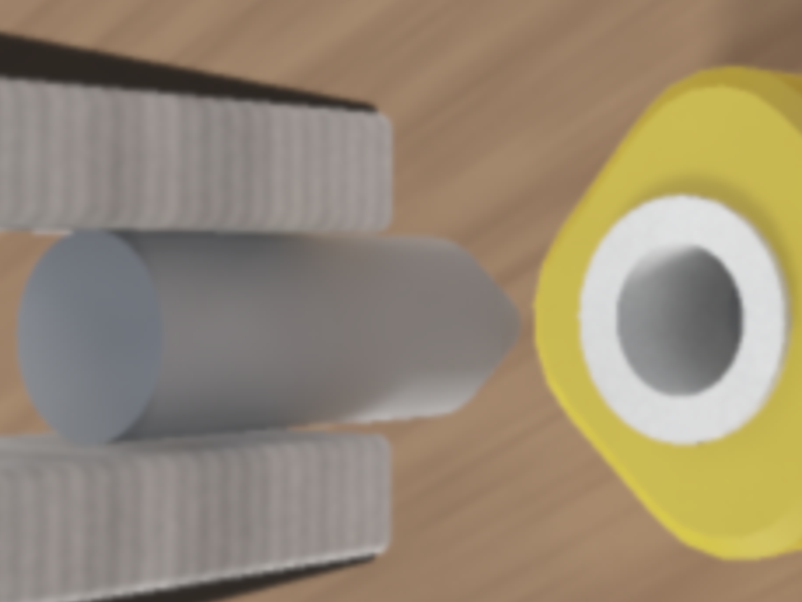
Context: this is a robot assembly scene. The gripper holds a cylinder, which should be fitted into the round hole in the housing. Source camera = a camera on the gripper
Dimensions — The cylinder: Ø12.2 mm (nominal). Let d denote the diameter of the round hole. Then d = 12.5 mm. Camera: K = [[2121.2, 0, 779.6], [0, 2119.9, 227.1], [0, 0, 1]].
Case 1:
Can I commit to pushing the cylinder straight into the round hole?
Yes. It's lined up and straight, so slide it straight in.
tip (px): (497, 324)
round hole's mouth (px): (678, 319)
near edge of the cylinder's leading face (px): (521, 323)
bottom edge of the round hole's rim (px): (681, 397)
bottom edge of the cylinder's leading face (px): (498, 354)
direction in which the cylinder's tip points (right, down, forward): [0.53, 0.02, 0.85]
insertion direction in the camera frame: [0.53, 0.02, 0.85]
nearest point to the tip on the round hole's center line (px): (496, 325)
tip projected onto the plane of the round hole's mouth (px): (679, 318)
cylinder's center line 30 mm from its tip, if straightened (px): (171, 334)
